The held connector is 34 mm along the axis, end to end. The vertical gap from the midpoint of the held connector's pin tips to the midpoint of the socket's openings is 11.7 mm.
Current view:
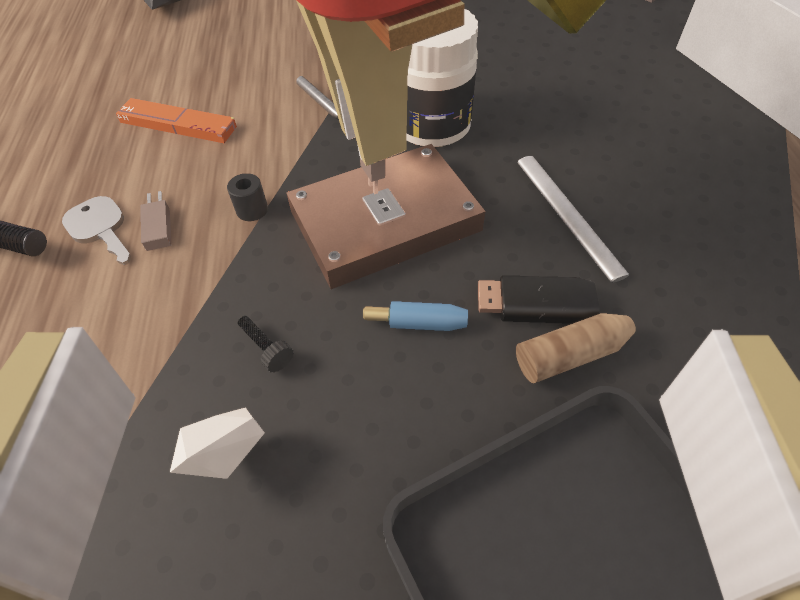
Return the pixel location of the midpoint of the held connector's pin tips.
(373, 188)

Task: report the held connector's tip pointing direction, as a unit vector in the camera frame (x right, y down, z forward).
[-0.02, 0.59, 0.80]

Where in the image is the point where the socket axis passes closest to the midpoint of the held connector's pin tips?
(382, 185)

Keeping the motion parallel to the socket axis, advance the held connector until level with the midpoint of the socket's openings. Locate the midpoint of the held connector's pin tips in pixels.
(374, 208)

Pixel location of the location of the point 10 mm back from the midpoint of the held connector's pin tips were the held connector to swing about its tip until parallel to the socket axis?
(371, 170)

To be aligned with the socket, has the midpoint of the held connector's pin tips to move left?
no

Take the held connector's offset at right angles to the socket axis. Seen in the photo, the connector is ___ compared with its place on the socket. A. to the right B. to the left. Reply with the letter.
B

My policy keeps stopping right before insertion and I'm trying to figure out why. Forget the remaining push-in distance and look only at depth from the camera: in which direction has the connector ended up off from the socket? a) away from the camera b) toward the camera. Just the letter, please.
b

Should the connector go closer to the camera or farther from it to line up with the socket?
Farther
